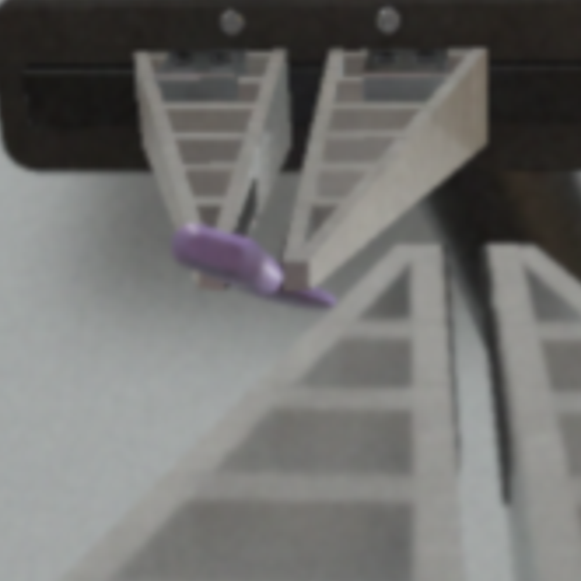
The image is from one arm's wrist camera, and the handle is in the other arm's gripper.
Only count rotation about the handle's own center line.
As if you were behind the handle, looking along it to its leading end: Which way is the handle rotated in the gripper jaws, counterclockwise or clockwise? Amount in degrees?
Counterclockwise, 16°
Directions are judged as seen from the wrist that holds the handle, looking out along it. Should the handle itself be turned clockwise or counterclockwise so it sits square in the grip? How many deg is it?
Clockwise, 16°
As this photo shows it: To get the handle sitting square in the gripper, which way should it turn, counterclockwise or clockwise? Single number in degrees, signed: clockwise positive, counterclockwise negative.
-16
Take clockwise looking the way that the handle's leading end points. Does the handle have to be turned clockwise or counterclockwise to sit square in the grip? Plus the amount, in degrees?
Clockwise, 16°
